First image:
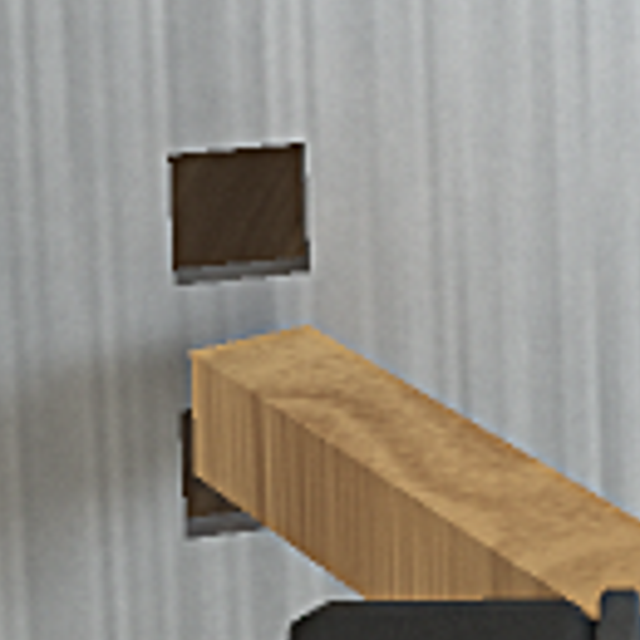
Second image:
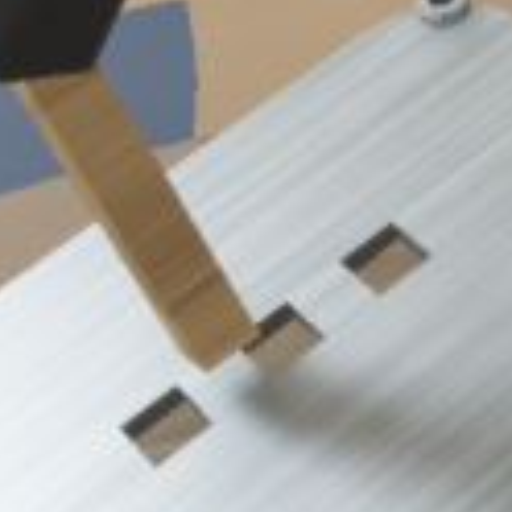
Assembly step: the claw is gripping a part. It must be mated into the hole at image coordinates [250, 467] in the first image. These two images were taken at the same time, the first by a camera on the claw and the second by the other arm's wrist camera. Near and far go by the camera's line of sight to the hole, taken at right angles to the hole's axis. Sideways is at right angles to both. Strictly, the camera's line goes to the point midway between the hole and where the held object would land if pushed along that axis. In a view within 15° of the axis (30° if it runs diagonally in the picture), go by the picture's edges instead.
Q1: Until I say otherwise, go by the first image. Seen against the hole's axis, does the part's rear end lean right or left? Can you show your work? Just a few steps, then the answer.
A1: Tip at (252, 399)
30 mm back along its center line: (524, 578)
If it were straight, that would be at (308, 614)
The difference has a component of 220.0 px right
At about 22.09 px/mm, that's 220.0 / 22.09 = 10.0 mm
Its rear end leans asin(10.0 / 30) = 19° that way, so its tip points left
Answer: Right
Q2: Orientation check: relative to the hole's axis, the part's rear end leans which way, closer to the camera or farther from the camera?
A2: Farther
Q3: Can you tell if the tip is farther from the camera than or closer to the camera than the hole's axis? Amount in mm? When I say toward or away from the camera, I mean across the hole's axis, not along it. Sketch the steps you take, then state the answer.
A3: The first image: tip at (252, 399), hole at (250, 467)
The second image: tip at (220, 344), hole at (278, 340)
Let g be the gap along the axis, d the offset away from the first image's camera, and s the offset to the right in the first image
s ≈ 1.0 mm
In the first image it looks -3.5 mm out along the axis: 0.35 g + 0.94 d - 0.01 s = -3.5
In the second image it looks 2.2 mm out along the axis: 0.66 g + 0.33 d + 0.67 s = 2.2
Solving: g = 5.1 mm, d = -5.6 mm
Answer: Closer, 5.6 mm
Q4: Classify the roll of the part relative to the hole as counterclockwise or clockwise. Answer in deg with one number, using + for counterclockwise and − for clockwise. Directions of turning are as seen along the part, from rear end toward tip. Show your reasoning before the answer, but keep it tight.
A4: Across its tip, its midline runs from (250, 337) to (254, 459)
Matched to the hole, that would run from (250, 337) to (254, 459)
So it's rolled about 0°
Answer: 0
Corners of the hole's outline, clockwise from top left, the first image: (179, 410), (315, 395), (320, 522), (185, 539)
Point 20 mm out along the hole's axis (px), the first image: (284, 604)
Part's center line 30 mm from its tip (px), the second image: (78, 112)
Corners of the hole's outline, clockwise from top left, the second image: (231, 342), (286, 300), (326, 337), (269, 381)
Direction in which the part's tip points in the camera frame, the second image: [0.39, 0.79, 0.47]
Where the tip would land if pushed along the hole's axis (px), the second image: (235, 373)
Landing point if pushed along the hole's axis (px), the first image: (244, 369)
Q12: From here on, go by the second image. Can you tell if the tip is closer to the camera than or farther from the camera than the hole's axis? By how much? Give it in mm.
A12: Closer, 1.5 mm
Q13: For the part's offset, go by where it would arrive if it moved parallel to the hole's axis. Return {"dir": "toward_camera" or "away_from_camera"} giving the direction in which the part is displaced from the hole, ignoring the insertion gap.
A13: {"dir": "toward_camera"}
